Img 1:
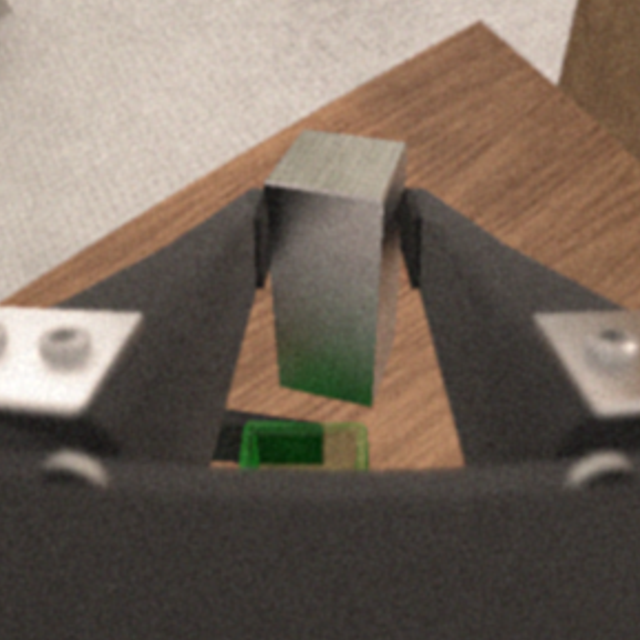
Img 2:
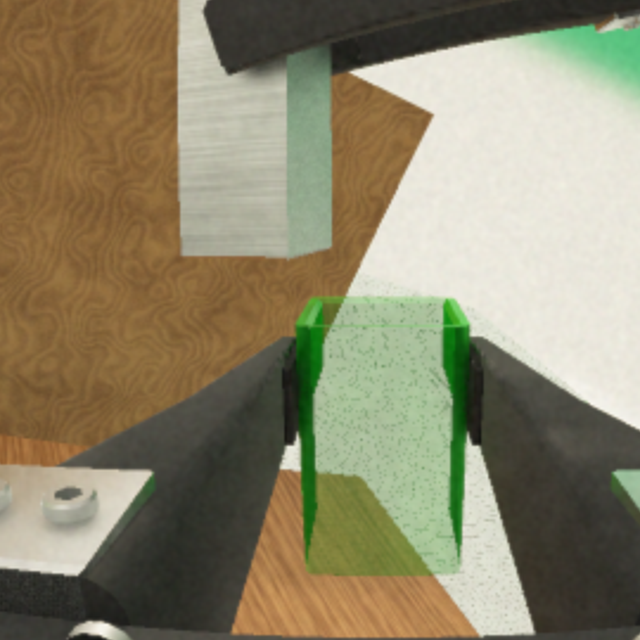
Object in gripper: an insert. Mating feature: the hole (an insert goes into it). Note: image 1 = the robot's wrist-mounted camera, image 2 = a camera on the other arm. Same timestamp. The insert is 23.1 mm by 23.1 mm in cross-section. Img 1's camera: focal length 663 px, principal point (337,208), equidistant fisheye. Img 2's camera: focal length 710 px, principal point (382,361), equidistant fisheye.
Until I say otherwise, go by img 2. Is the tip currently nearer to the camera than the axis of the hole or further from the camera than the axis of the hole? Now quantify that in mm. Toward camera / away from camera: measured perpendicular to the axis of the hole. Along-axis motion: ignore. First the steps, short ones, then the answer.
Img 2: tip at (259,253), hole at (382,309)
Img 1: tip at (338,365), hole at (303,472)
Let g be the gap along the axis, d the offset away from img 2's camera, and s the offset to the right in img 2
s ≈ -24.3 mm
In img 2 it looks 11.7 mm out along the axis: 0.98 g + 0.18 d + 0.02 s = 11.7
In img 1 it looks 10.6 mm across the axis (right is positive): 1.0 d = 10.6
Solving: g = 10.5 mm, d = 10.6 mm
Final answer: Further, 10.6 mm
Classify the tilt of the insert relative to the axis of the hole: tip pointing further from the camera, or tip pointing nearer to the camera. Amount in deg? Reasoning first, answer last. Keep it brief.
If it were straight, the insert would be seen about 84° from end-on
It's seen about 85° from end-on
Its rear end leans 85 - 84 = 1° further from the camera, so its tip points nearer to the camera
Final answer: Nearer, 1 degree
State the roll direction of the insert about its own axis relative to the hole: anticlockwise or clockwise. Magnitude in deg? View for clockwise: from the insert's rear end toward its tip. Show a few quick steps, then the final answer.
Across its tip, its midline runs from (213,252) to (308,253)
Matched to the hole, that would run from (207,254) to (312,252)
So it's rolled about 16° clockwise
Final answer: Clockwise, 16 degrees
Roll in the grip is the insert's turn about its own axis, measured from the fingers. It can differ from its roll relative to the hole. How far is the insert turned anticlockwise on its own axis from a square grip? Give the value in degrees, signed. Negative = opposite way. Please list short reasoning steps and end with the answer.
Across its tip, its midline runs from (213,252) to (308,253)
Square in the fingers, that would run from (207,254) to (312,252)
So it's rolled about 16° clockwise
Final answer: -16
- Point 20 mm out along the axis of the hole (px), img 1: (299,420)
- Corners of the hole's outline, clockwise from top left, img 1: (254,429), (356,430), (358,518), (245,516)
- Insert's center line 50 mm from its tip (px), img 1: (339,195)
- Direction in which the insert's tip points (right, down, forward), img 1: [0.00, 0.83, 0.55]
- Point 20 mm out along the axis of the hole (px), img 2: (382,206)
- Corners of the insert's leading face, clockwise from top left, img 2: (185,258), (237,247), (328,248), (286,259)
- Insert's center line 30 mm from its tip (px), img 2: (257,106)
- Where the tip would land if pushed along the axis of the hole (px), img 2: (261,303)
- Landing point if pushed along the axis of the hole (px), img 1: (338,392)
